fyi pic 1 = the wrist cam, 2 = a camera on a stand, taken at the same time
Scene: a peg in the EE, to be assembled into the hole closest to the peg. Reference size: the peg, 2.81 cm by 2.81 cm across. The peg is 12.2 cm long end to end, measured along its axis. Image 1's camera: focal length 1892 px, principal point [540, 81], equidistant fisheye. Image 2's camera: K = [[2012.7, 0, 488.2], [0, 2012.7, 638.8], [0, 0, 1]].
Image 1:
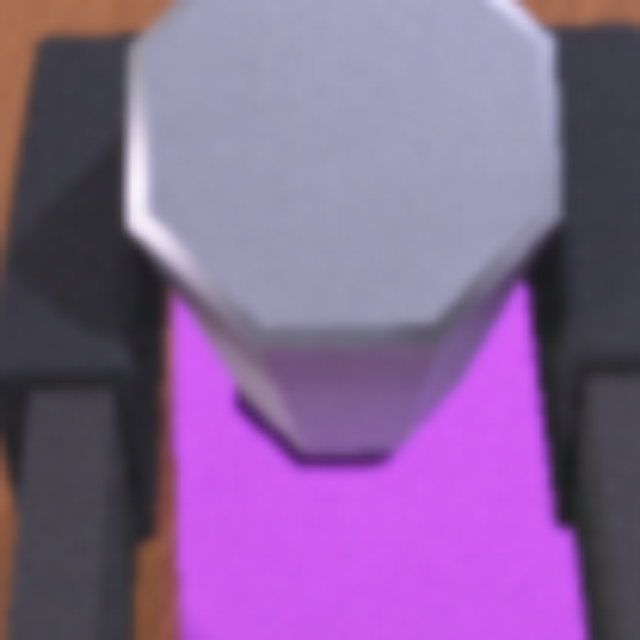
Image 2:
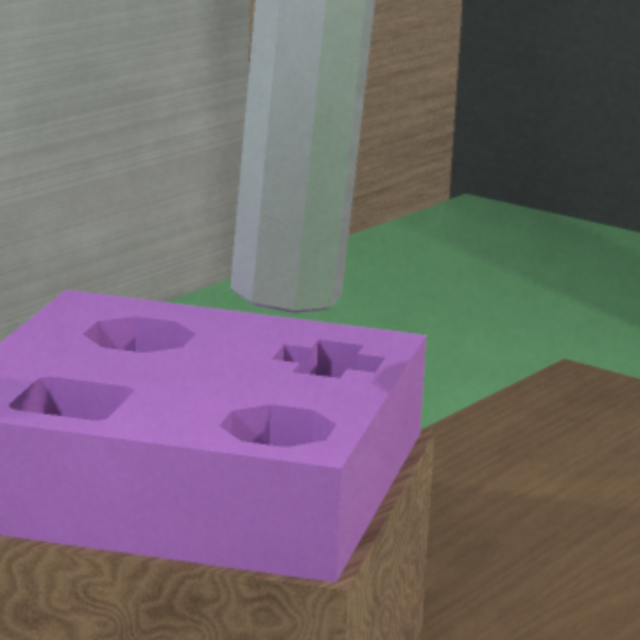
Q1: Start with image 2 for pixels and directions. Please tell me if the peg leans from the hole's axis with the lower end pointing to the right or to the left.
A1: Left

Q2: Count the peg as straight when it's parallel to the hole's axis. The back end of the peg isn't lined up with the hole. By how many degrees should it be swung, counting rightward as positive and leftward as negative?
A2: -4°

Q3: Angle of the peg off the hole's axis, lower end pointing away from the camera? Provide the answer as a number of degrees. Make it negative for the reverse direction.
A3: 1

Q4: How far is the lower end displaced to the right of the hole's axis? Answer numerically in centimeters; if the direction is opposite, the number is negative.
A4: 0.10

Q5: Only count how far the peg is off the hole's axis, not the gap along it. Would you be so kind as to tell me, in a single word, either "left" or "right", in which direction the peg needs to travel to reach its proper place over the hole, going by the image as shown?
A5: left
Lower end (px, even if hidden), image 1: [348, 341]
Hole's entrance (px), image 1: [337, 364]
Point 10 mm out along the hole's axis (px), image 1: [341, 356]
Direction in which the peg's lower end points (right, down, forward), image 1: [-0.10, 0.25, 0.96]
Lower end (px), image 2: [286, 295]
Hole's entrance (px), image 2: [278, 425]
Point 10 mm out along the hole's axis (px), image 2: [279, 391]
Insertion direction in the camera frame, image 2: [-0.07, 0.89, 0.45]
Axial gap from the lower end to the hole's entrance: 3.74 cm
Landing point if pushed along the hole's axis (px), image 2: [282, 424]
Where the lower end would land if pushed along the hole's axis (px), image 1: [332, 370]
